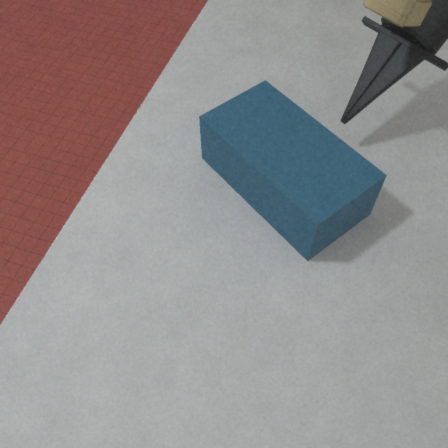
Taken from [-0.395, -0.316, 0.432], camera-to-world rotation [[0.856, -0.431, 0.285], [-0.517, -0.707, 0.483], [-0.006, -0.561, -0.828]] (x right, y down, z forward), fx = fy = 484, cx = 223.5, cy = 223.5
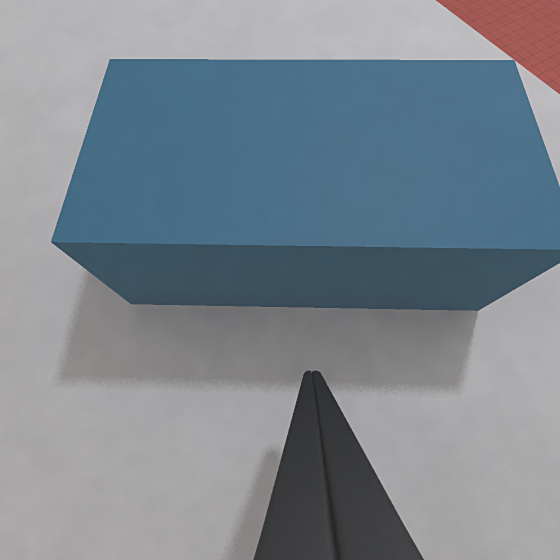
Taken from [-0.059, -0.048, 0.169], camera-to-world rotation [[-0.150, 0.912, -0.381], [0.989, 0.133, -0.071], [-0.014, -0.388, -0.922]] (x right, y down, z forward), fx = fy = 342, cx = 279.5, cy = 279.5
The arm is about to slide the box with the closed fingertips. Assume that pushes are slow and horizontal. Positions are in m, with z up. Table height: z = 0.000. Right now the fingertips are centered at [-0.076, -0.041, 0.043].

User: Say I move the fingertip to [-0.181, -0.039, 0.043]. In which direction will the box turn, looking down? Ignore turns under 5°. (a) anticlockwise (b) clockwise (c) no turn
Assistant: a

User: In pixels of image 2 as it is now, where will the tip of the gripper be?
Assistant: [342, 150]

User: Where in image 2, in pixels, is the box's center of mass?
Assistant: [305, 192]

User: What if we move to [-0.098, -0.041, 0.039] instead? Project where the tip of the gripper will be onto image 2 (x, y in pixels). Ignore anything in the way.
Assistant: [317, 320]

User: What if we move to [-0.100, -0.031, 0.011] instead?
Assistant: [334, 334]

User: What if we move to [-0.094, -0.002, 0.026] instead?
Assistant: [408, 349]

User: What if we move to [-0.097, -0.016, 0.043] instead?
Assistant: [383, 326]
